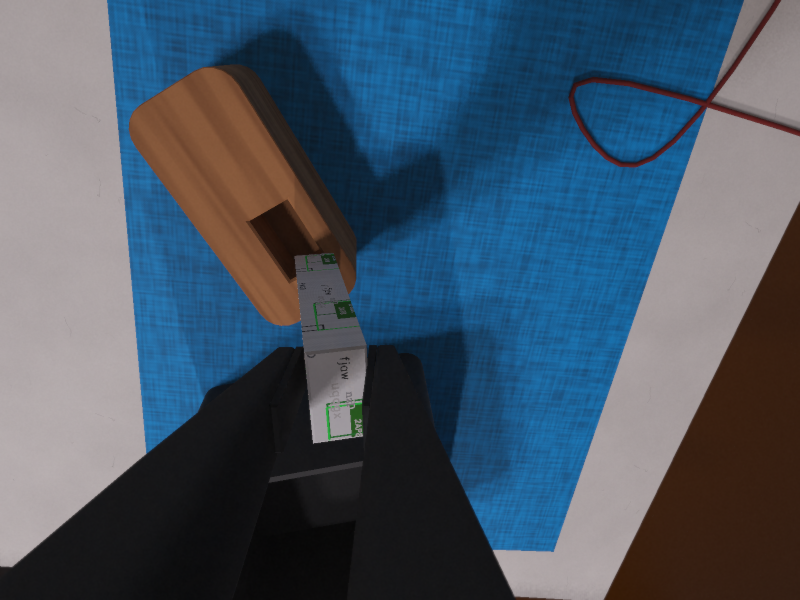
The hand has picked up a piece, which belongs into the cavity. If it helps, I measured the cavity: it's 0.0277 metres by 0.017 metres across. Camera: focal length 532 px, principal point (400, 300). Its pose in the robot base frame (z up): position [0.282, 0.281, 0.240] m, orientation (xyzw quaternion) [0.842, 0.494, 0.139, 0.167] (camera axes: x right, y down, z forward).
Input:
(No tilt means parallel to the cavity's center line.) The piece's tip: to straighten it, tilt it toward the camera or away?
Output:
Toward, by 7°.
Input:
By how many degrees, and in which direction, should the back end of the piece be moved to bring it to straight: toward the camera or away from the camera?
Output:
7°, away from the camera
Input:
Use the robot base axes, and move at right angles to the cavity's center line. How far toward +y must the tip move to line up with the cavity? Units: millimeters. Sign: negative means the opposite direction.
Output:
-0.4
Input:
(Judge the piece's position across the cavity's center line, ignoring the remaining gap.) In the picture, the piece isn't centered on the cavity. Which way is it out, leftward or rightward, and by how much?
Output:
Rightward, 14.6 mm
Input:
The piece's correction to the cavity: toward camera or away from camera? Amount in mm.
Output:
Toward camera, 13.3 mm.
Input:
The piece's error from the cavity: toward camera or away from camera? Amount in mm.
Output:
Away from camera, 13.3 mm.
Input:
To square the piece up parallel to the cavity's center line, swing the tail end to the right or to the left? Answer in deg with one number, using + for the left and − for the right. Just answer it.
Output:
6
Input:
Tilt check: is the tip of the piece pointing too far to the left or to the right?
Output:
left
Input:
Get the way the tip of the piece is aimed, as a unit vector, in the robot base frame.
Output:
[0.00, -0.16, -0.99]
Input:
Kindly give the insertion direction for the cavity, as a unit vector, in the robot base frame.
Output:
[0.00, 0.00, -1.00]
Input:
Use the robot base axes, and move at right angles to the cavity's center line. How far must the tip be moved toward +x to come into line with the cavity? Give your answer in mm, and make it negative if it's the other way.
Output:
-19.8
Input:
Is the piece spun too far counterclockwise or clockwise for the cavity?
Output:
Clockwise
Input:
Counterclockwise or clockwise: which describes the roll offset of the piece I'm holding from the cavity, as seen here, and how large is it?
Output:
Clockwise, 28°.
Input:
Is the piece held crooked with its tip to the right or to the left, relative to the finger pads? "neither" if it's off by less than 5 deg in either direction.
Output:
Left
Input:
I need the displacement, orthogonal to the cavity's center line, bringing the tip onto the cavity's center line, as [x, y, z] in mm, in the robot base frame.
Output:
[-19.8, -0.4, 0.0]
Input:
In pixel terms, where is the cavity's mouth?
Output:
(288, 241)
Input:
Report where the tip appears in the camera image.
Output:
(316, 285)
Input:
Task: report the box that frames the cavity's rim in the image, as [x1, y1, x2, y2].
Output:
[248, 199, 326, 280]
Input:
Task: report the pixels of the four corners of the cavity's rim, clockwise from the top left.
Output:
(248, 221), (287, 199), (326, 260), (289, 280)
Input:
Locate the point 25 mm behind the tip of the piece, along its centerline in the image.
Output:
(321, 307)
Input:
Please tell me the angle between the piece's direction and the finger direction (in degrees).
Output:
12
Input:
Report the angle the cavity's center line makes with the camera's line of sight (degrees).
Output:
20
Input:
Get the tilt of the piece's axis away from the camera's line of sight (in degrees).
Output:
19
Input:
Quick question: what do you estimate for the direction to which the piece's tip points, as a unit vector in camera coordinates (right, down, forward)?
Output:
[-0.21, -0.34, 0.92]
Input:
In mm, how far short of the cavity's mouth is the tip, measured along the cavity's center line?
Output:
2.9 mm
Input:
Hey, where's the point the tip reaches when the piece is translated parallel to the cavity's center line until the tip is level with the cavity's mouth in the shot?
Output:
(317, 282)
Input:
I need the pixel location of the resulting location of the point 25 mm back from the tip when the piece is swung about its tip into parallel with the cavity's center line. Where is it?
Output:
(311, 313)
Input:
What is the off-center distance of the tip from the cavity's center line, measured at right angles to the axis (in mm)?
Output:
19.8
